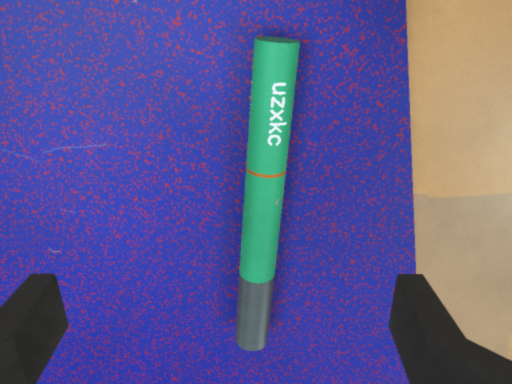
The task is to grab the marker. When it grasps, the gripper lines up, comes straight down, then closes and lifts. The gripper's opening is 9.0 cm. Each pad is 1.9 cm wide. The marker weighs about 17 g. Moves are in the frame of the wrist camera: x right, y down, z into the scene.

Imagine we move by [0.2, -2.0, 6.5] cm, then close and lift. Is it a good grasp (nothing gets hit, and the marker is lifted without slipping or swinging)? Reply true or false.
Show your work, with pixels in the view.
Open fingertips: [136, 216] and [349, 215]
Their height above the table: 0.8 cm
Way in: clear.
The fingers overlap it by 0.8 cm from their tips.
Width at the pads: 1.5 cm
Once gripped, the pads press on it head-on.
Weight: about 17 g
Center of mass: [262, 214], 0.1 cm horizontally from the middle of where it's gripped
The pads can hold that.
Answer: true

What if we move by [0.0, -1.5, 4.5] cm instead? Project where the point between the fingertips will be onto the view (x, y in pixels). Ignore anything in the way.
[234, 232]

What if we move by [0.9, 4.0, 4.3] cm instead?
[259, 380]

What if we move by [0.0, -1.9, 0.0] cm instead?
[227, 232]

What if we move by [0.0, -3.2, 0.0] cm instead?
[226, 185]

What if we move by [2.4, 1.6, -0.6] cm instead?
[316, 371]

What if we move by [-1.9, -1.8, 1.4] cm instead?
[167, 230]
